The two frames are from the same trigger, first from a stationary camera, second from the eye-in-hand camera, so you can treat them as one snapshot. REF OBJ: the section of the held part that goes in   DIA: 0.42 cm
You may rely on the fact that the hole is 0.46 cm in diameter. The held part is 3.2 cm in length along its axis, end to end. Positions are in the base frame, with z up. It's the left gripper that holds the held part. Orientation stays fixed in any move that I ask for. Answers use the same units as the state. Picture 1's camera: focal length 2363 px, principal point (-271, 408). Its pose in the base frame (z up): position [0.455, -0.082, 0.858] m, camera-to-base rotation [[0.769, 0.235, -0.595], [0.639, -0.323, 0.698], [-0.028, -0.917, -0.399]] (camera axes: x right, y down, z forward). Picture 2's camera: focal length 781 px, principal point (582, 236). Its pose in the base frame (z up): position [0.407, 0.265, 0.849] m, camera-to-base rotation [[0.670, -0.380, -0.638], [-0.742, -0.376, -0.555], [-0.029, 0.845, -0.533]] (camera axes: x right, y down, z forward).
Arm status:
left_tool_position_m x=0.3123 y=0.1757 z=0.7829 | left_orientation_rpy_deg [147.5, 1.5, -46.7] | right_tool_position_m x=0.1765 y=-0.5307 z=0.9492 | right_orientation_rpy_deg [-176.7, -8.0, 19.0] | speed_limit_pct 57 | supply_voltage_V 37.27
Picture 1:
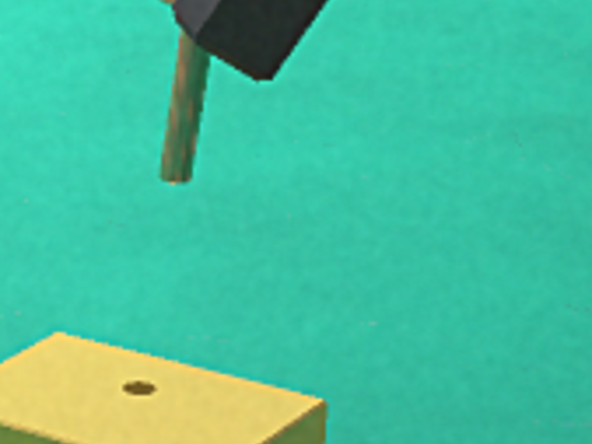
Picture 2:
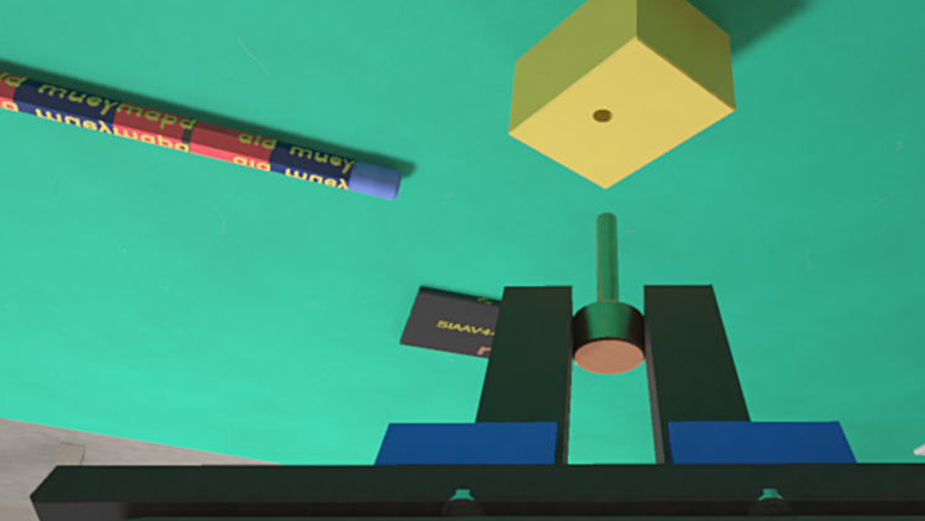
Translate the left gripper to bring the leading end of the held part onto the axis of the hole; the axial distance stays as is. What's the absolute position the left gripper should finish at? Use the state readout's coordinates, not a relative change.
x=0.3093 y=0.1745 z=0.7829

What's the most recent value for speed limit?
57%
